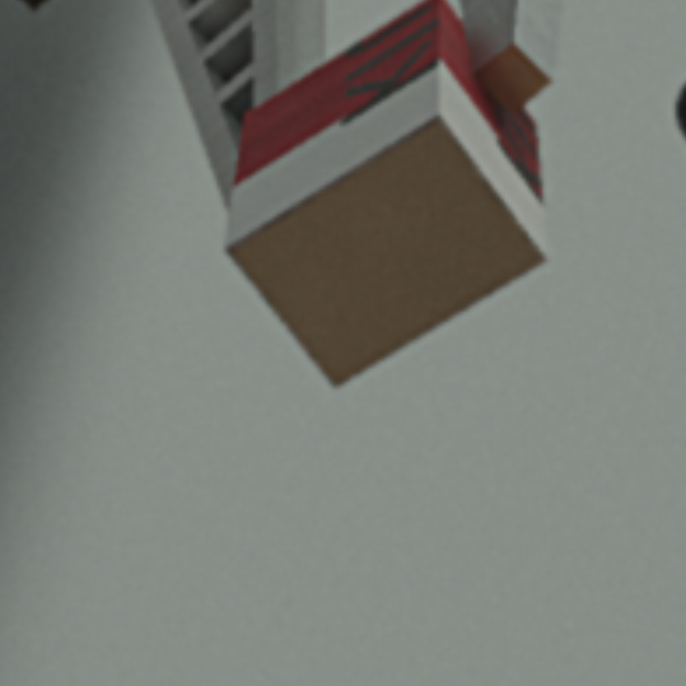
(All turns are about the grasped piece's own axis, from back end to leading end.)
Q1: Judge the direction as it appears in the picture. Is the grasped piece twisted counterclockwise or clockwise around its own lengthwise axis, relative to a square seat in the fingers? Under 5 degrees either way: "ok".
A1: Clockwise
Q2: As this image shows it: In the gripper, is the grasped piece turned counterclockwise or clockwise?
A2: Clockwise
